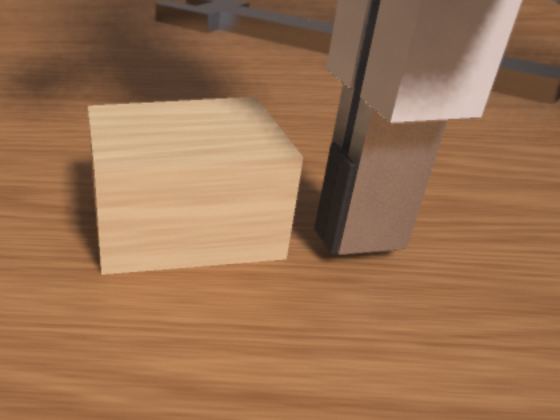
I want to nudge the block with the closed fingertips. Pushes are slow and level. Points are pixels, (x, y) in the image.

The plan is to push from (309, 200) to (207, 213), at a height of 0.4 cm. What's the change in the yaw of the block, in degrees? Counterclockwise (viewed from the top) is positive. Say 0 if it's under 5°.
0
